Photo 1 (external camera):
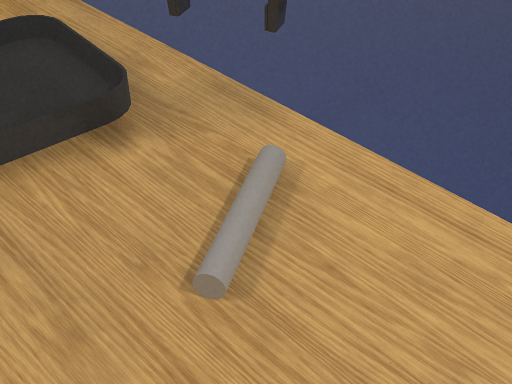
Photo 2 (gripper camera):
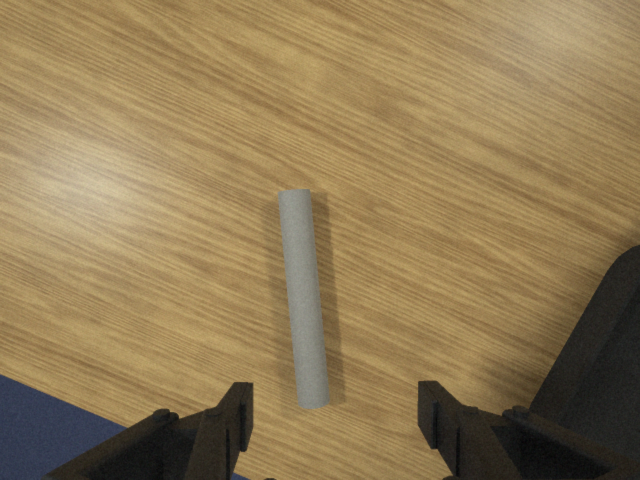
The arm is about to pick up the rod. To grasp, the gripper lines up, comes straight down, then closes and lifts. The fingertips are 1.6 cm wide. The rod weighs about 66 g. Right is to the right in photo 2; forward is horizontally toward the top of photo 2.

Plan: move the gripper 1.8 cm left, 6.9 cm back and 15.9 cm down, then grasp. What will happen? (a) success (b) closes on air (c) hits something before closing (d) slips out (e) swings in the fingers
a
